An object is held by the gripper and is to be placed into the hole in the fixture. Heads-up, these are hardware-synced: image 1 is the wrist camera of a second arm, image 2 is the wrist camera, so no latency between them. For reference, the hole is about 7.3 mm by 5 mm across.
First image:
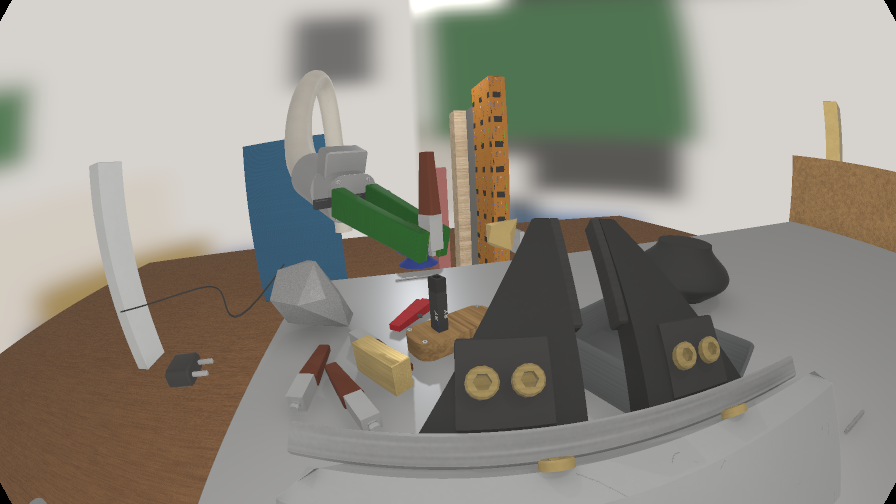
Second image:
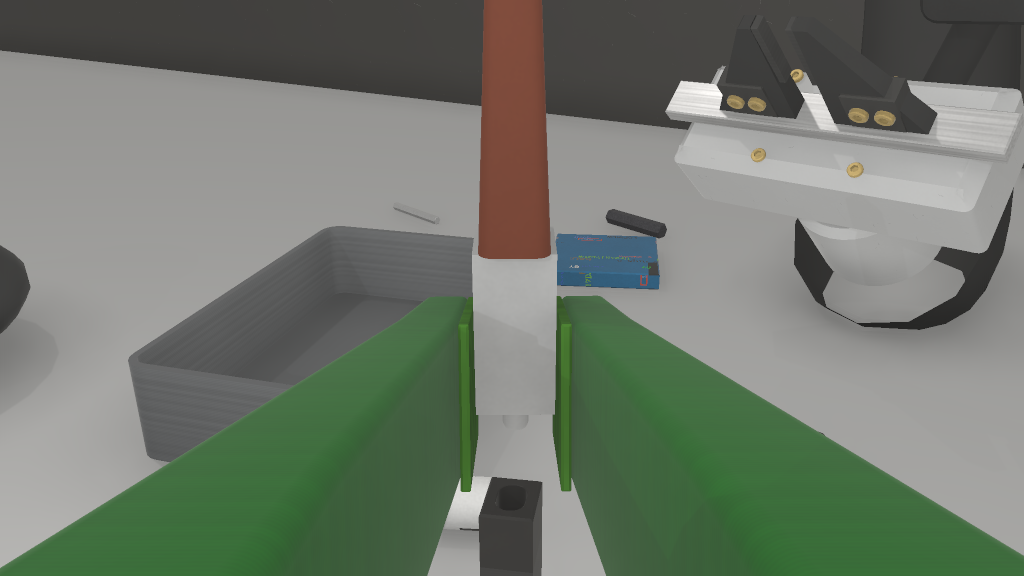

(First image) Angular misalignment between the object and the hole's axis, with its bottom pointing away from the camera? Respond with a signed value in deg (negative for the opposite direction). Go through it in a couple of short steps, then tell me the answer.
If it were straight, the object would be seen about 75° from end-on
It's seen about 75° from end-on
Its rear end leans 75 - 75 = 0°
=> 0
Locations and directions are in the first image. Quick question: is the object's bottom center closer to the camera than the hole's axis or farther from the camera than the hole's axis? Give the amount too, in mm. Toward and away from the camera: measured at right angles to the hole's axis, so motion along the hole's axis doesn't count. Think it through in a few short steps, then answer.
The first image: bottom at [432, 255], hole at [436, 276]
The second image: bottom at [515, 420], hole at [511, 497]
Let g be the gap along the axis, d the offset away from the first image's camera, and s the offset to the right in the first image
s ≈ -2.2 mm
In the first image it looks 16.1 mm out along the axis: 0.94 g + 0.33 d = 16.1
In the second image it looks 12.0 mm out along the axis: 0.81 g - 0.44 d + 0.39 s = 12.0
Solving: g = 16.6 mm, d = 1.4 mm
=> farther, 1.4 mm
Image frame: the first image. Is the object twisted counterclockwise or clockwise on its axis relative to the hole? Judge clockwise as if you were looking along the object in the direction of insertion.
counterclockwise
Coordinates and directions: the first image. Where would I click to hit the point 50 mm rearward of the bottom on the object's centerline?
[428, 187]
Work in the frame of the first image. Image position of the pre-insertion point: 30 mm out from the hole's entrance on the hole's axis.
[434, 237]
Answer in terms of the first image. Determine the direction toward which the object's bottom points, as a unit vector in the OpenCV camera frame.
[0.05, 0.96, 0.26]
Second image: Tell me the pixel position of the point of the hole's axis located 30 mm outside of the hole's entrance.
[510, 340]
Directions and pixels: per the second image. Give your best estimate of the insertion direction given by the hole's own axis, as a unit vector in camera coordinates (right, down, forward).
[0.01, 0.92, 0.38]
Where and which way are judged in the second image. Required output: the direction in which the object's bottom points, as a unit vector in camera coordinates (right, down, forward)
[0.01, 0.92, 0.38]
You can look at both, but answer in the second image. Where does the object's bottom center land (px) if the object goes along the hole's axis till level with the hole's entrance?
[516, 505]
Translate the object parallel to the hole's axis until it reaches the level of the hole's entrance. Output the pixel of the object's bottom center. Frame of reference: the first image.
[433, 276]
